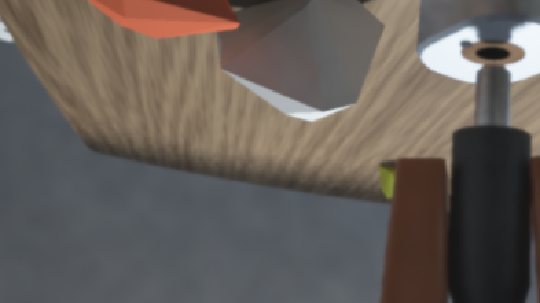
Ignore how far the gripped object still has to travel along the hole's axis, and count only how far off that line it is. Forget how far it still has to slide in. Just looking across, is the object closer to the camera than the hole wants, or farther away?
closer
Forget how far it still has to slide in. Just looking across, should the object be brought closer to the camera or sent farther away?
farther away
